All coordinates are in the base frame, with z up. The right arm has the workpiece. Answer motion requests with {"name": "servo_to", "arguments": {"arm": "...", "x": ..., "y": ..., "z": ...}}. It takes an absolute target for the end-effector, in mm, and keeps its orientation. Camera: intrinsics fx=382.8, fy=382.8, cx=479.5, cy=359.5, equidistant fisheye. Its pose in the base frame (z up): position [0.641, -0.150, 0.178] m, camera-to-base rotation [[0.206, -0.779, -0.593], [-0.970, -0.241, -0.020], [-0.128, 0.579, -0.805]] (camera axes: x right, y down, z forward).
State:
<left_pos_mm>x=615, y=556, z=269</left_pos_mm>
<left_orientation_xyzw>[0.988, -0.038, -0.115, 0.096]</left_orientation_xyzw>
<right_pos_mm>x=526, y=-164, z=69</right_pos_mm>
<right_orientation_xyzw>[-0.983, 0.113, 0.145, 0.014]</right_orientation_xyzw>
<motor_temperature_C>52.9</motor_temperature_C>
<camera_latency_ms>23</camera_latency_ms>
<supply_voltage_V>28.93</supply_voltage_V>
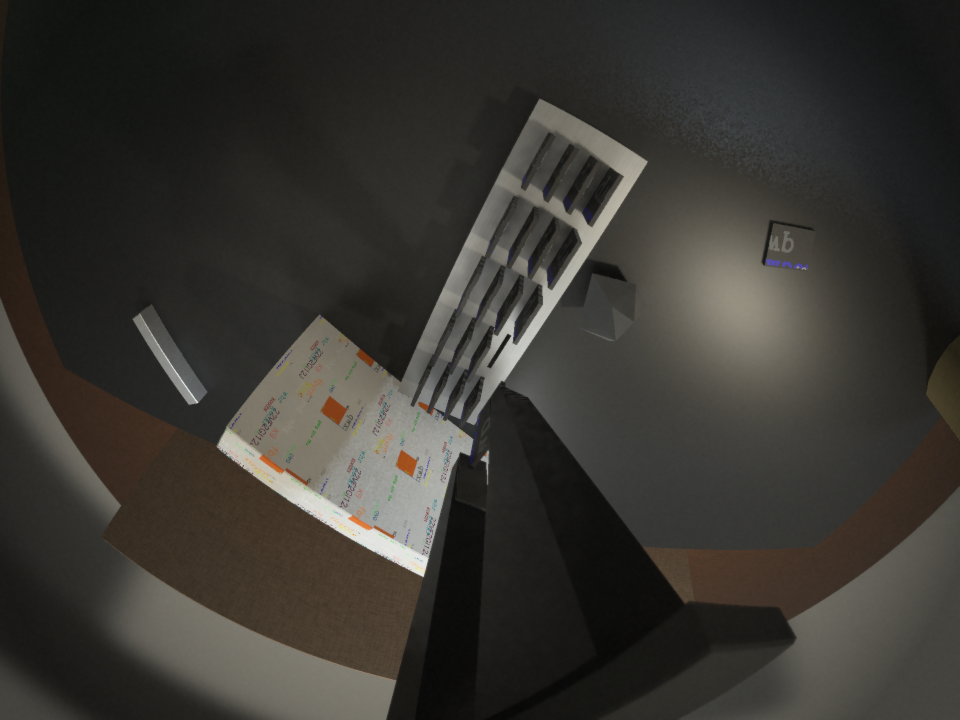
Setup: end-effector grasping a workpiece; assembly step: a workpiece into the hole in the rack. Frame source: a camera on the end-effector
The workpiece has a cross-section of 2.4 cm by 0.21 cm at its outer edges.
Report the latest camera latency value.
23 ms
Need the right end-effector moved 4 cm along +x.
{"name": "servo_to", "arguments": {"arm": "right", "x": 566, "y": -164, "z": 69}}
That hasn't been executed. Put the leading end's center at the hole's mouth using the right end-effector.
{"name": "servo_to", "arguments": {"arm": "right", "x": 526, "y": -164, "z": 31}}
